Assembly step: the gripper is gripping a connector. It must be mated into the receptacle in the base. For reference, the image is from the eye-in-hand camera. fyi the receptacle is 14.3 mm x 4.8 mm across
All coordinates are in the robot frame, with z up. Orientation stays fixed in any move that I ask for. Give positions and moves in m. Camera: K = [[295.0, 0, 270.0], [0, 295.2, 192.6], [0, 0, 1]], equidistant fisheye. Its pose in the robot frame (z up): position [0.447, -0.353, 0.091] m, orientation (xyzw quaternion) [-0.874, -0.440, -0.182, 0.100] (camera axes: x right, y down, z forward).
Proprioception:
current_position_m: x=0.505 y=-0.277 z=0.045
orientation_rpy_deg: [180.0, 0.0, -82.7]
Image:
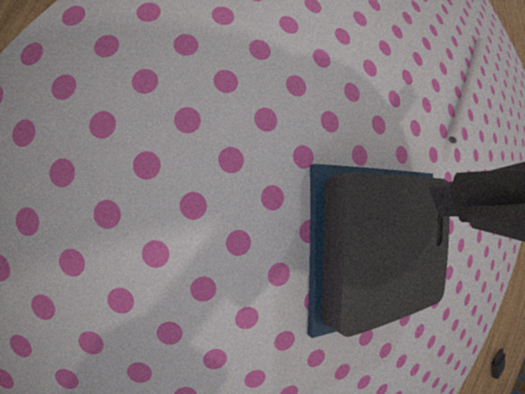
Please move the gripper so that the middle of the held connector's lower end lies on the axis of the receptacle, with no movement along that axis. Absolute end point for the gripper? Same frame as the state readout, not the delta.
x=0.531 y=-0.266 z=0.045
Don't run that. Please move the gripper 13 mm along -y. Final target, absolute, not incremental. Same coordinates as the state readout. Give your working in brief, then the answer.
Now at x=0.505 y=-0.277 z=0.045
Move by x=0.000 y=-0.013 z=0.000
x: 0.505 + 0.000 = 0.505
y: -0.277 - 0.013 = -0.290
z: 0.045 + 0.000 = 0.045
Answer: x=0.505 y=-0.290 z=0.045
